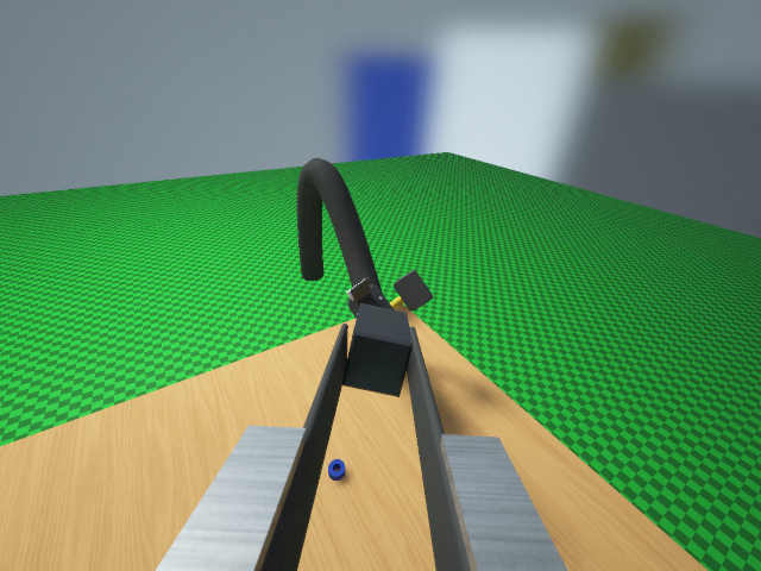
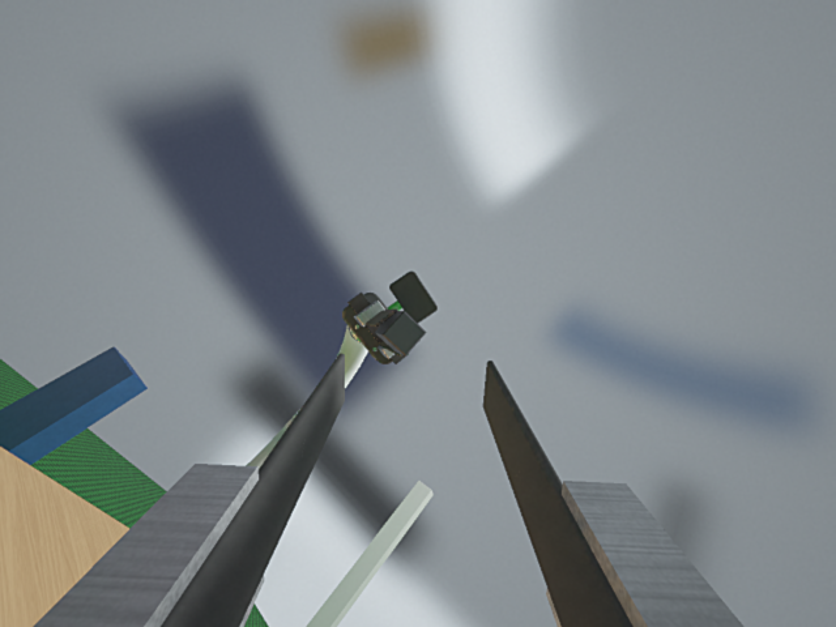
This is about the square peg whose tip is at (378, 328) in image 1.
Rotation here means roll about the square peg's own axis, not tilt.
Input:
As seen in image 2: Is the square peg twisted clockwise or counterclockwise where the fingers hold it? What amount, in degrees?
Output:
10 degrees counterclockwise
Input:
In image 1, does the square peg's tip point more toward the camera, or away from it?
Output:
away
